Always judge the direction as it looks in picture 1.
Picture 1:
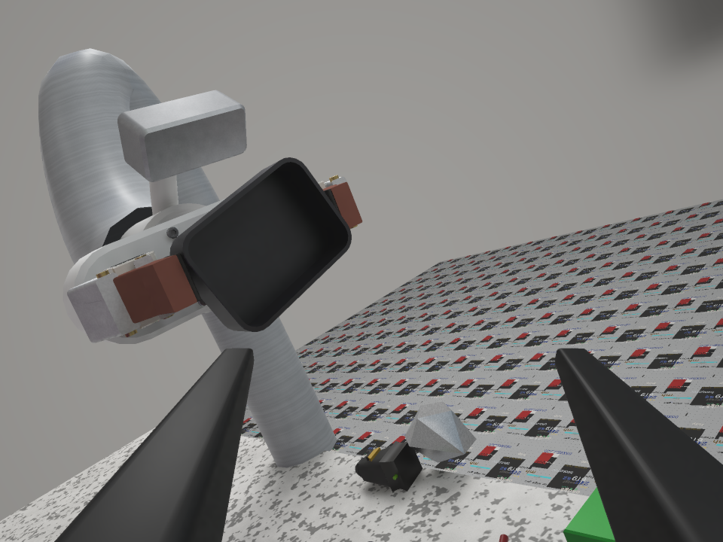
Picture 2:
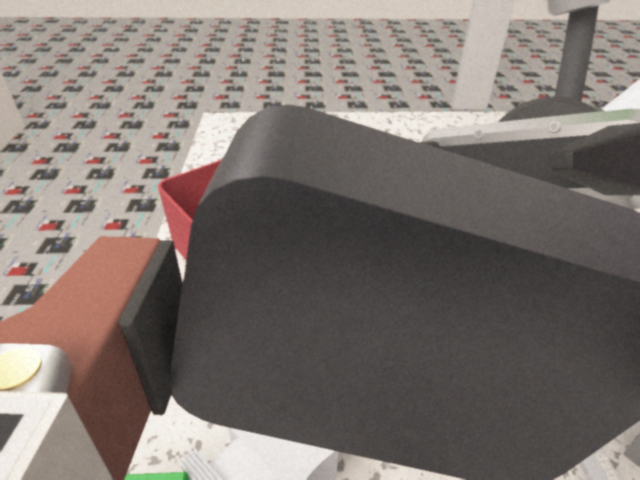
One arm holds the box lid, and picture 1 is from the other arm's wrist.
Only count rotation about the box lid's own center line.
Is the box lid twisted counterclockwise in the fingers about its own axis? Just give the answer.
yes
